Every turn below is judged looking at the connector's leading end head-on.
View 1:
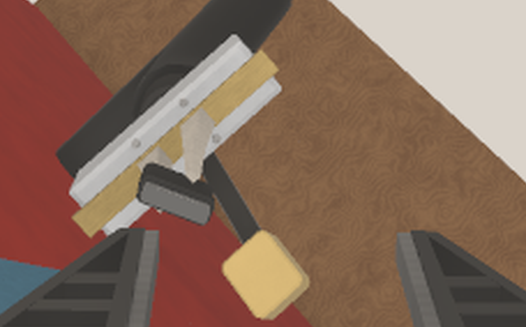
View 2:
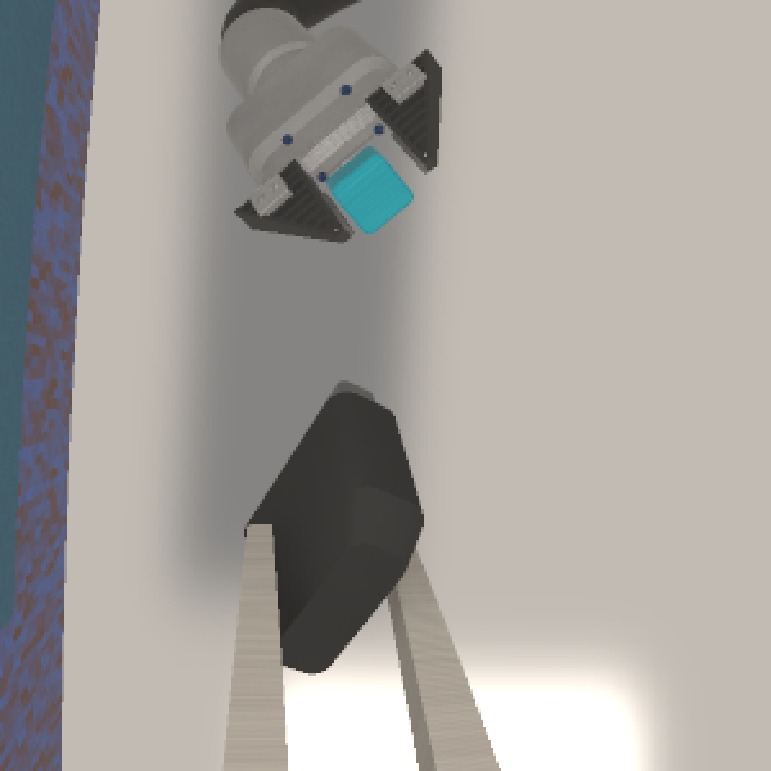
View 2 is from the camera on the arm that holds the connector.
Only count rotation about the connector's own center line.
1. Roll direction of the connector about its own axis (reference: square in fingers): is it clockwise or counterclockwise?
counterclockwise

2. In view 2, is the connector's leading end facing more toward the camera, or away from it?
away

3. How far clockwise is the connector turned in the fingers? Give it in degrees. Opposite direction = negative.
-27
